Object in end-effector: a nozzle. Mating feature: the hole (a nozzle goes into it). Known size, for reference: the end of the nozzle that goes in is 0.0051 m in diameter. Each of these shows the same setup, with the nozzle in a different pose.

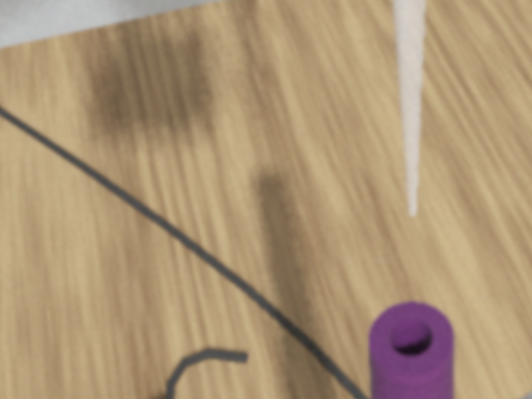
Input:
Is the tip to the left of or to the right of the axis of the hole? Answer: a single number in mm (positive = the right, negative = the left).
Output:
0
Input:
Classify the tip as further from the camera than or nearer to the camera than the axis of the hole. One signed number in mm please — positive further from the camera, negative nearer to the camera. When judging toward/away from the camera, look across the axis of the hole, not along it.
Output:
5
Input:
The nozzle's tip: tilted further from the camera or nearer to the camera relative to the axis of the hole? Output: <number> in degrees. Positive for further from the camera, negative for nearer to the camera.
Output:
0.0

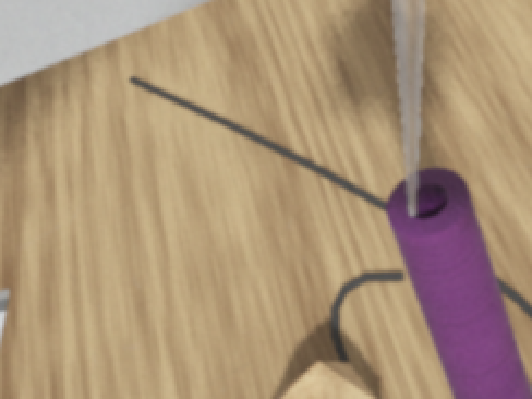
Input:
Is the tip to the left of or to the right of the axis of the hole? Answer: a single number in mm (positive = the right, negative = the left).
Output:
-3
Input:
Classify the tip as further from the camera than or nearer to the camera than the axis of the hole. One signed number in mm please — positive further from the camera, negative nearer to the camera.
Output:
-4

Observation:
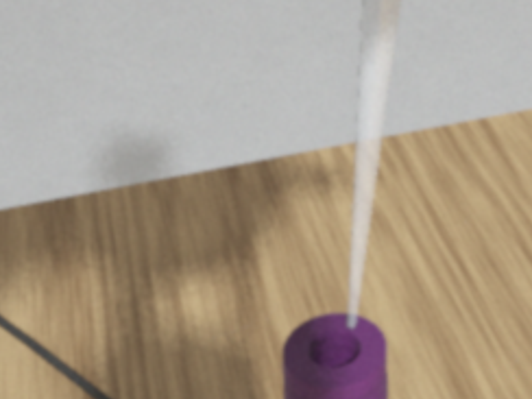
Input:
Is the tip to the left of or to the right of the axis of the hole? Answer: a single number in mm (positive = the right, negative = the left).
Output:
2
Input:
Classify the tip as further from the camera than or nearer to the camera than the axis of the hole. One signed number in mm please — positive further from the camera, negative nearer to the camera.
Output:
4
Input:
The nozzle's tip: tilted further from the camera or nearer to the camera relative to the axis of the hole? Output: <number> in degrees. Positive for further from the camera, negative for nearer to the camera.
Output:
-6.3

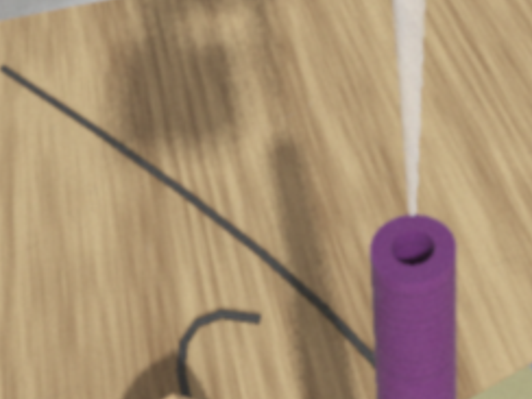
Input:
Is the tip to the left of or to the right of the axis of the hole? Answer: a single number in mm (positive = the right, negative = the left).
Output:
0
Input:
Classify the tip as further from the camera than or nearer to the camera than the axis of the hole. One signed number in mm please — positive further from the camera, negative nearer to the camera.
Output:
0
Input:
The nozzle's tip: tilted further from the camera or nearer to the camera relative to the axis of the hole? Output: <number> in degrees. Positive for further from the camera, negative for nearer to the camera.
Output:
0.1

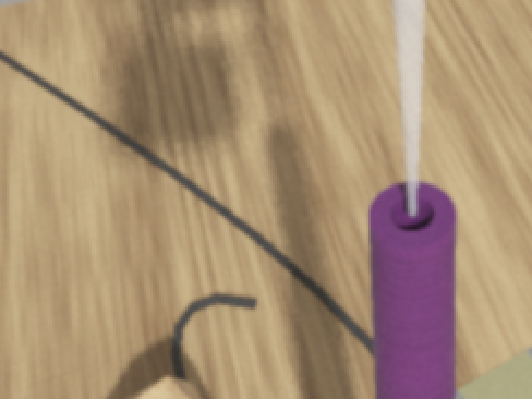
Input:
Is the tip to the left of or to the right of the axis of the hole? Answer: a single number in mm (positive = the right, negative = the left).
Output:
0
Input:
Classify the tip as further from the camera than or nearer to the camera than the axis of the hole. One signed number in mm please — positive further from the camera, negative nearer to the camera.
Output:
0
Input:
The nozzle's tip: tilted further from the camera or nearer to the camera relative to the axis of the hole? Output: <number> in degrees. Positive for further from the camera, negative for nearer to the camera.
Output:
0.0

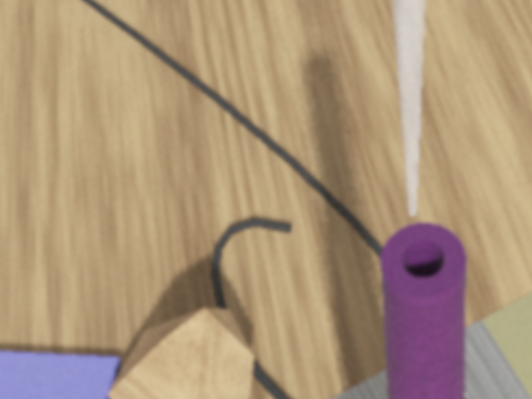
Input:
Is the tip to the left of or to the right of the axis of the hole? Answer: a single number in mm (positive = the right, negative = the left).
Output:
-1
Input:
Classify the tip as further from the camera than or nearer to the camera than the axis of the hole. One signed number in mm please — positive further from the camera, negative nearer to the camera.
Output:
0
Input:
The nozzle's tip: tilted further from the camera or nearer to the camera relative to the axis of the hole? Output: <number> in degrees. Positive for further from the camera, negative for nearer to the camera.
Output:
-6.1

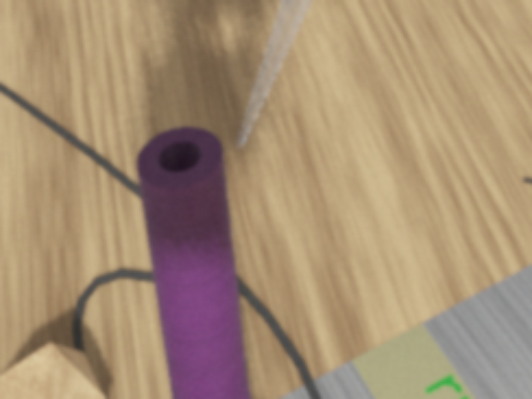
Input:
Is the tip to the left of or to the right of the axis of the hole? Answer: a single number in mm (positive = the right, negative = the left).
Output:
9
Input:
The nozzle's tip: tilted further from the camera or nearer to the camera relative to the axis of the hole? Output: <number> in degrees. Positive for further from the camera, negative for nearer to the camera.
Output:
12.5

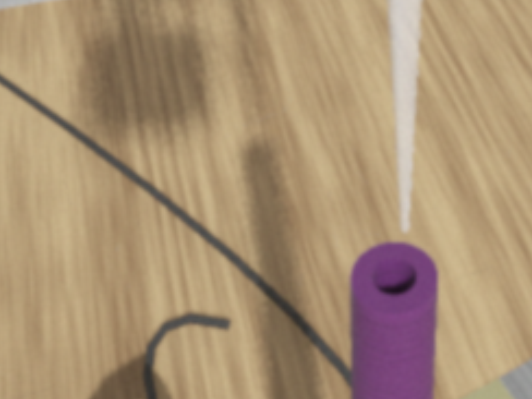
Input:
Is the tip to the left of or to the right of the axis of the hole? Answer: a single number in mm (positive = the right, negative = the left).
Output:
1
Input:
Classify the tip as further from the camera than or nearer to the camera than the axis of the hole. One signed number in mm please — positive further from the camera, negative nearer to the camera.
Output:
1
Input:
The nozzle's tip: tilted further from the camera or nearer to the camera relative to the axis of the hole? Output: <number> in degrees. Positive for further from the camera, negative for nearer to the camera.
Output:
-2.7
